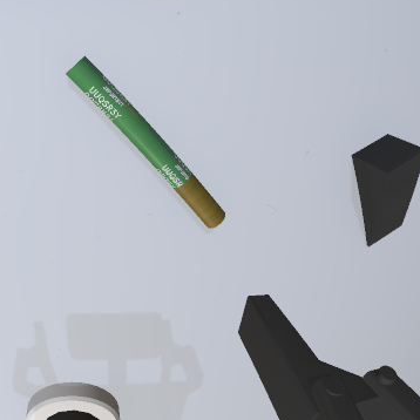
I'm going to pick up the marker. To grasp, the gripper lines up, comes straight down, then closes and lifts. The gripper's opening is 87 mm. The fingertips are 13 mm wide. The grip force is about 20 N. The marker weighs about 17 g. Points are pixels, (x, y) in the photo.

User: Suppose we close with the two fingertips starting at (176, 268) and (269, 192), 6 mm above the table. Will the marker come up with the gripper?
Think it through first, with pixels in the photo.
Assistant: Way in: clear.
Between the pads: nothing. They close 6 mm to the side of it.
Answer: No
